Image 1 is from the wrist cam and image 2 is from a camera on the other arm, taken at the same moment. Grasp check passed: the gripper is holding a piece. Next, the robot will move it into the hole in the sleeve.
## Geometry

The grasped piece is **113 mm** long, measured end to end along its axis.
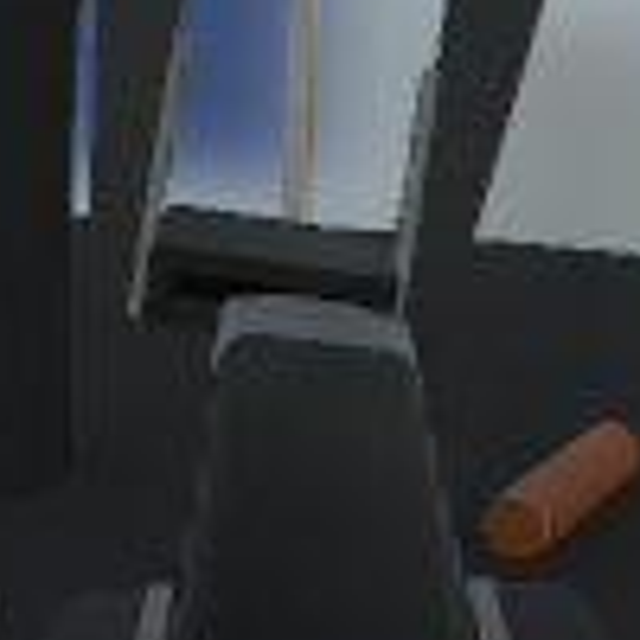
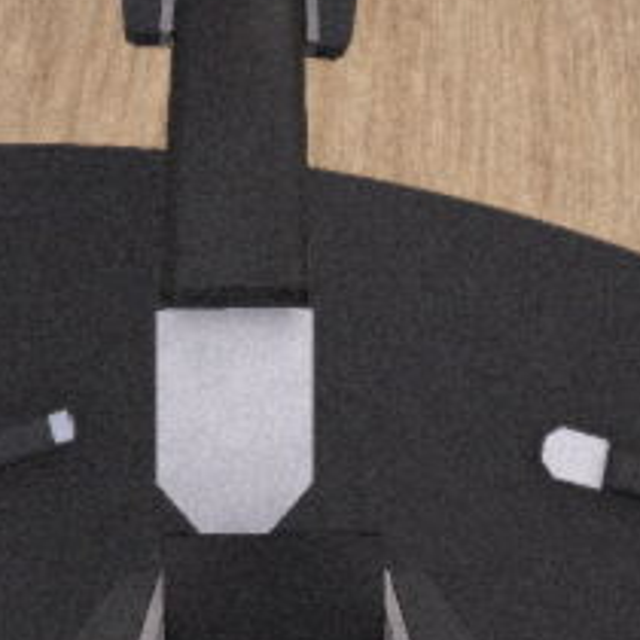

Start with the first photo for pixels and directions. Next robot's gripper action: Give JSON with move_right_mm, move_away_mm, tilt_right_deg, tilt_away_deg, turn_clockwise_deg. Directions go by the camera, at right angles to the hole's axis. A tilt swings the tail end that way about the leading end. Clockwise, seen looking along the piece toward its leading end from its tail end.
{"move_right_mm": -6.3, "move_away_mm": 0.2, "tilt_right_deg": 0, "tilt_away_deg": 0, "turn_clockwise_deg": 1}
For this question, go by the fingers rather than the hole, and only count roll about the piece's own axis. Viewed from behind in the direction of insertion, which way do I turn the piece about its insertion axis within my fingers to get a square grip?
Anticlockwise
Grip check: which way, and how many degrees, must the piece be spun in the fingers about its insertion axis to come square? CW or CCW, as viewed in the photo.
CCW 9°
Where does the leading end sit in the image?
(315, 301)
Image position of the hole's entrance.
(269, 300)
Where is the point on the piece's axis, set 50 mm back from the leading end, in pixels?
(317, 430)
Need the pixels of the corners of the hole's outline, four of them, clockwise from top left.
(176, 275), (365, 304), (361, 326), (173, 297)
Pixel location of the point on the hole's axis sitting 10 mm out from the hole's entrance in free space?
(267, 321)
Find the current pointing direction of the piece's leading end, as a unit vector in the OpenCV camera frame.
[-0.01, -0.48, 0.88]
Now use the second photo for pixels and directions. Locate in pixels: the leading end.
(234, 532)
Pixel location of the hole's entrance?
(274, 533)
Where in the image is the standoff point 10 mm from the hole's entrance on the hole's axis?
(274, 470)
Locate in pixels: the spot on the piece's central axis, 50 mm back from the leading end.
(235, 227)
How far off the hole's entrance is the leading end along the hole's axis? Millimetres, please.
0.1 mm
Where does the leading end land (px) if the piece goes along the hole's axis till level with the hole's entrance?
(234, 533)
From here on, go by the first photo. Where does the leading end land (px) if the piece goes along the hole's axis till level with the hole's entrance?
(315, 300)
